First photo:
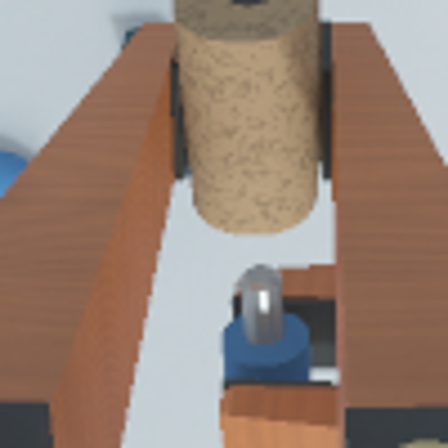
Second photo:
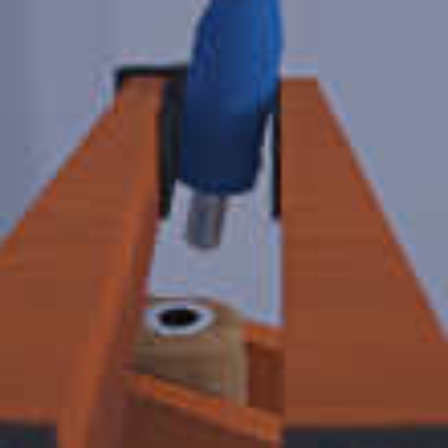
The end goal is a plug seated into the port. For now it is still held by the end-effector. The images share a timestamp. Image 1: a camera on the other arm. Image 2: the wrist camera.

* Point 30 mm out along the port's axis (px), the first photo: [271, 339]
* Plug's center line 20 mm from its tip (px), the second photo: [224, 118]
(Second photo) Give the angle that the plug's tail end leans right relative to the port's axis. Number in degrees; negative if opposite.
10
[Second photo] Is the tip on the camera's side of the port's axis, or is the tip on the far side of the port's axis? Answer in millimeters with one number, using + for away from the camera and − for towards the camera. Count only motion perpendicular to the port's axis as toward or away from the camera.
0.2
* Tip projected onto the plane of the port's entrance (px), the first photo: [255, 210]
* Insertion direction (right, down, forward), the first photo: [-0.02, -0.81, -0.59]
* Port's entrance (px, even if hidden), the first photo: [262, 190]
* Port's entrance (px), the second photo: [178, 317]
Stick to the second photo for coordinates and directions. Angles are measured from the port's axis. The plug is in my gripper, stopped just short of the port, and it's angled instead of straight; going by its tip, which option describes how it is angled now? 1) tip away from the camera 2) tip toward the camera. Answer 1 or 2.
1
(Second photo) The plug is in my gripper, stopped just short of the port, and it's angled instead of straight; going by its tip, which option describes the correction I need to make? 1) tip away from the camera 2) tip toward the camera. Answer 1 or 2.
2
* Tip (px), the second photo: [201, 245]
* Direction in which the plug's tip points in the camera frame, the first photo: [-0.04, -0.90, -0.43]
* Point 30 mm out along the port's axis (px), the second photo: [172, 127]
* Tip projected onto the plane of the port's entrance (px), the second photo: [203, 316]
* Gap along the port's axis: 11.8 mm
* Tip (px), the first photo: [260, 273]
